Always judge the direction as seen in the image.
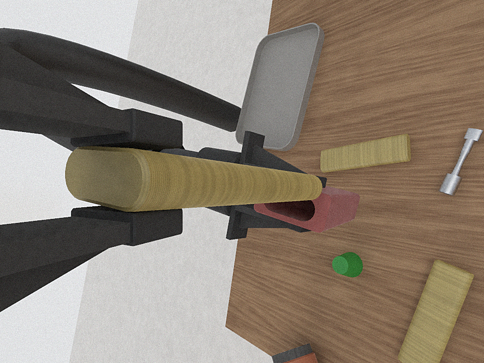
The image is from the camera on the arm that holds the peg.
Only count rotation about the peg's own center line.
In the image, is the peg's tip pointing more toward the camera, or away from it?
Away
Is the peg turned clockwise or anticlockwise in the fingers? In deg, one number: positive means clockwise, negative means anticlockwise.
5
